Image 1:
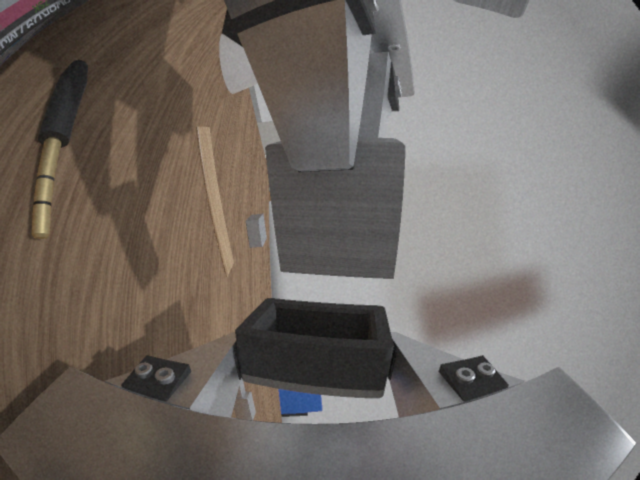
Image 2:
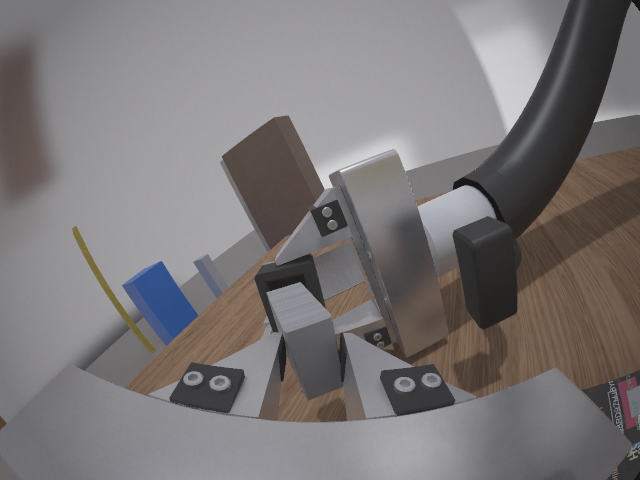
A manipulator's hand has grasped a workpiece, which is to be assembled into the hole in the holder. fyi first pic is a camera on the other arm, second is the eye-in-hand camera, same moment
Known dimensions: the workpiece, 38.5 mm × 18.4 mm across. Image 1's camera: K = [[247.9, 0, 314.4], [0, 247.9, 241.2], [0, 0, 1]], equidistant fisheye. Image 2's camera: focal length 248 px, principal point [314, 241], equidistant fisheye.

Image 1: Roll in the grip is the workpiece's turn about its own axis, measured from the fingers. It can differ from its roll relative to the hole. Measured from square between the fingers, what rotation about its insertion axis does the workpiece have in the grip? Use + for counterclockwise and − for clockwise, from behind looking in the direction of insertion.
13°

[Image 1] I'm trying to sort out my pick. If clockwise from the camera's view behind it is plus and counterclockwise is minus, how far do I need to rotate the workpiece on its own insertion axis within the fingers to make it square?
13°

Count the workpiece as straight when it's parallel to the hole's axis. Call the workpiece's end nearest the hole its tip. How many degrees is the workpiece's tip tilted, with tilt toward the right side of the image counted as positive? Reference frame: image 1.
3°

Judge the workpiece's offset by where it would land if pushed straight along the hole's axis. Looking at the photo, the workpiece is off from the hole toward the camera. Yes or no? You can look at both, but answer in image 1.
Yes

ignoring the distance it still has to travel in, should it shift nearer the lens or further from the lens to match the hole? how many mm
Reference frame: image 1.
further from the lens, 3.8 mm

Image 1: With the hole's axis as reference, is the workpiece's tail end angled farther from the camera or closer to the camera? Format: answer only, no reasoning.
closer

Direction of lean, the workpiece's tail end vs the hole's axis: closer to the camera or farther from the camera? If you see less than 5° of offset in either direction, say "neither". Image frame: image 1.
closer

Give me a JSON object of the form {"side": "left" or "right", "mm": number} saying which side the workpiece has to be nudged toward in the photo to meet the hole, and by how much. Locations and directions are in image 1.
{"side": "left", "mm": 7.5}

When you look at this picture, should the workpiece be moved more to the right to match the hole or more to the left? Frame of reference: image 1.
left

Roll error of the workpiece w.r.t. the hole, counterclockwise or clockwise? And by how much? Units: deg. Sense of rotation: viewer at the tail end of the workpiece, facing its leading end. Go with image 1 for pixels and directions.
2° clockwise

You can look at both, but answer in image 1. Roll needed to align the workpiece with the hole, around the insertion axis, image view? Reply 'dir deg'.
ccw 2
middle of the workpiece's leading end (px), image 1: [338, 262]
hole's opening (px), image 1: [317, 319]
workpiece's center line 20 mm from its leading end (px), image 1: [338, 210]
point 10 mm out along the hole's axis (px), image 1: [318, 297]
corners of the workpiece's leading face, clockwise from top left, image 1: [295, 248], [388, 253], [391, 279], [283, 272]
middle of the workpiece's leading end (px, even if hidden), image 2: [292, 318]
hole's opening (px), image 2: [294, 310]
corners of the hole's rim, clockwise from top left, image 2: [266, 283], [303, 275], [319, 333], [286, 339]
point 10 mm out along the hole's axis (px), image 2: [292, 317]
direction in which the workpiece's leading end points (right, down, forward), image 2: [-0.32, -0.14, 0.94]
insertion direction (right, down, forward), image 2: [0.00, -0.22, 0.98]
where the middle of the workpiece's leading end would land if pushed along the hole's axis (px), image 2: [295, 298]
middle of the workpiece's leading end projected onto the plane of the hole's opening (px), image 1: [336, 324]
